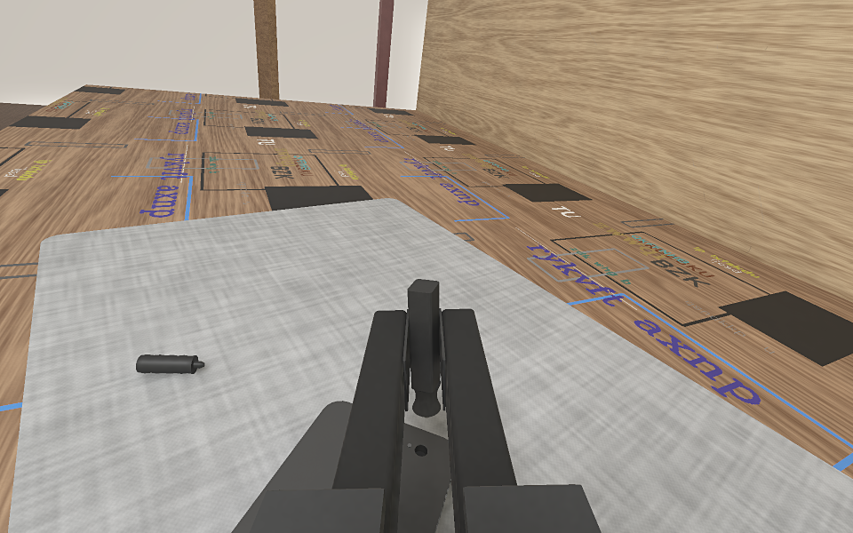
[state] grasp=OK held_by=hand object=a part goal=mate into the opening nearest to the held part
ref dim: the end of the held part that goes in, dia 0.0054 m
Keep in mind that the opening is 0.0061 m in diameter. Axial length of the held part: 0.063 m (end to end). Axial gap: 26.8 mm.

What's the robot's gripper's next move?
Tilt the part's tail end 10° to the right and 5° nearer to the camera, pivoting on its leading end. Move the part 3.0 mm further from the camera. Then guide it straight in.
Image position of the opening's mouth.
(421, 450)
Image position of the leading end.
(426, 415)
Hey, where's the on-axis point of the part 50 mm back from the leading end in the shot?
(424, 314)
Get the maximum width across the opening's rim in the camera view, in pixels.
13 px
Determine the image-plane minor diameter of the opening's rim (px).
11 px
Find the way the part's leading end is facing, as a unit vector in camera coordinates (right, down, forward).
[0.02, 0.93, 0.37]
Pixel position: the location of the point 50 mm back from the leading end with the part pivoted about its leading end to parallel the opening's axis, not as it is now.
(444, 324)
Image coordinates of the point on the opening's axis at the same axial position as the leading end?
(428, 410)
